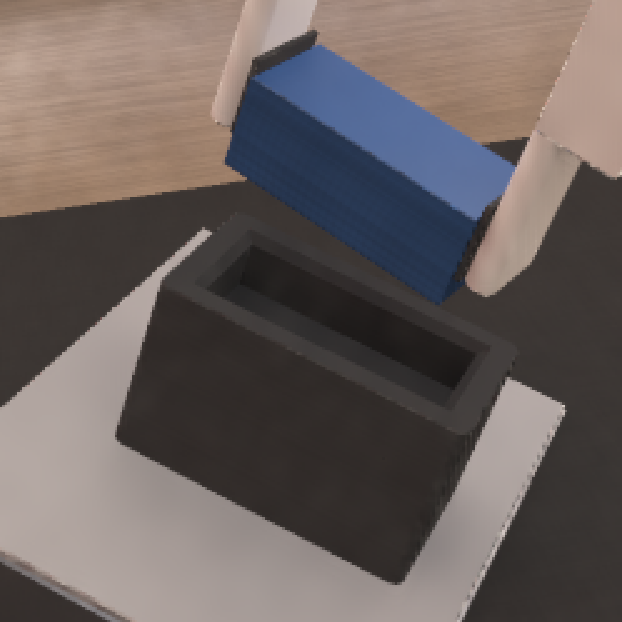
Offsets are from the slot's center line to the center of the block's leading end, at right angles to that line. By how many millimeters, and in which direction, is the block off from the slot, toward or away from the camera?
5.9 mm away from the camera

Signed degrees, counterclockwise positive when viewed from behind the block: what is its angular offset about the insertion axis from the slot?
-10

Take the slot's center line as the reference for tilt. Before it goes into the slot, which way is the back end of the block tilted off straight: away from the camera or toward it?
The back end is tilted 5° toward the camera.

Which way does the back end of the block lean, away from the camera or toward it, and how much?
Toward the camera, 5 degrees.

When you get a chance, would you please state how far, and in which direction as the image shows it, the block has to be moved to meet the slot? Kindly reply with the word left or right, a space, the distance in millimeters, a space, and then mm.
right 4.5 mm

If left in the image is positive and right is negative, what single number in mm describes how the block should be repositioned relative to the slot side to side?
-4.5 mm

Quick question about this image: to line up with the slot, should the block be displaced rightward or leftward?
It should be displaced rightward.
